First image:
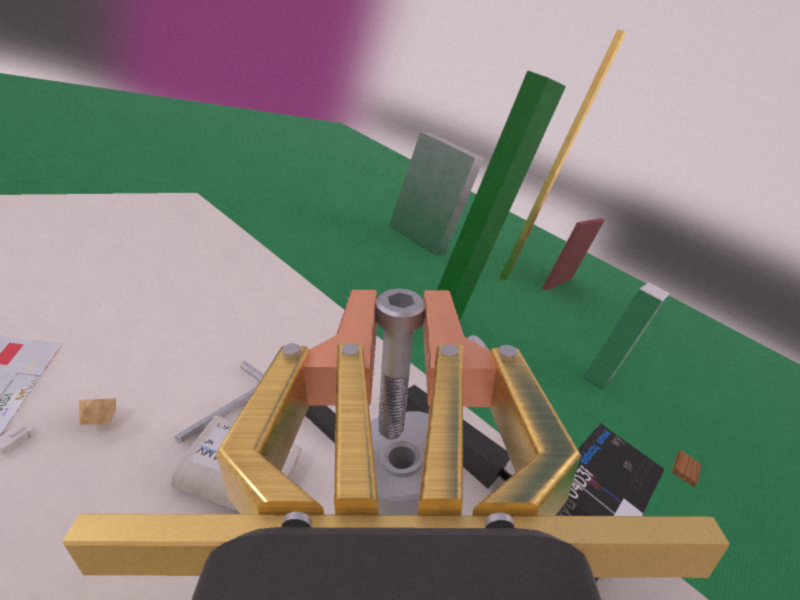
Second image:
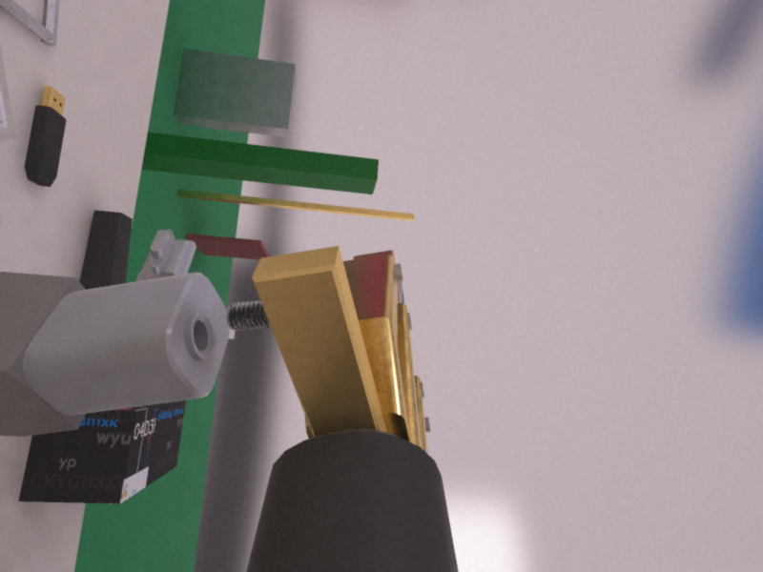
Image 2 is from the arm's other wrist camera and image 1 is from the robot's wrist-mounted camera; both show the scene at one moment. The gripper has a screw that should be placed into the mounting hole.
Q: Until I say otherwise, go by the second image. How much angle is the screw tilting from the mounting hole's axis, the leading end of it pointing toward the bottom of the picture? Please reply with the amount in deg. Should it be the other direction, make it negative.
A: -3
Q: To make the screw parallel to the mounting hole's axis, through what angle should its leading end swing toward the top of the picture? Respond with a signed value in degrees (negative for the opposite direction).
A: -3
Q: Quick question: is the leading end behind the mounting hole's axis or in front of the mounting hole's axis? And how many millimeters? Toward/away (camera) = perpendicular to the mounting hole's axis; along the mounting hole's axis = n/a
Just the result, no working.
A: 0.8 mm in front
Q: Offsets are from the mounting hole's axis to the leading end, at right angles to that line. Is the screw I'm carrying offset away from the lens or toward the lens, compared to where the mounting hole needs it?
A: It's offset toward the lens.
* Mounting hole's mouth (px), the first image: (402, 454)
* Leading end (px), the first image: (390, 430)
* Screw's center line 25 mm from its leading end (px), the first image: (394, 380)
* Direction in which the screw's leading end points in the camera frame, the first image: [-0.07, 0.84, 0.54]
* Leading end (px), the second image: (232, 316)
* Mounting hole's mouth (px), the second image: (204, 335)
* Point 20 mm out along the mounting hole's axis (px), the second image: (259, 326)
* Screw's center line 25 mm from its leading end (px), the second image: (304, 310)
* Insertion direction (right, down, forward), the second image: [-0.98, 0.15, 0.09]
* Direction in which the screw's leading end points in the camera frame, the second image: [-0.99, 0.09, 0.08]
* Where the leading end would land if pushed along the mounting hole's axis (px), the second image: (201, 321)
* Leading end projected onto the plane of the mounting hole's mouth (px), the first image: (390, 450)
